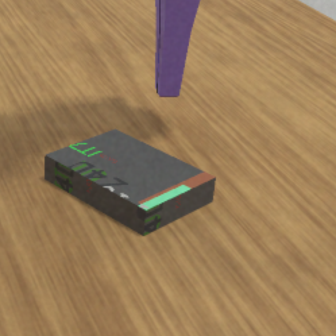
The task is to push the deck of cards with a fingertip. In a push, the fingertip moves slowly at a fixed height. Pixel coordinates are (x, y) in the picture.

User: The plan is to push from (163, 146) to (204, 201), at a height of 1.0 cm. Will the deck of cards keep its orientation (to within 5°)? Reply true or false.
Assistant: false

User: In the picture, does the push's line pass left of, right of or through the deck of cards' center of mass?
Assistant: Right of it

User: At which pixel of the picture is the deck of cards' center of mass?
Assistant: (128, 178)

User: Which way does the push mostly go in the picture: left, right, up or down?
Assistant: down
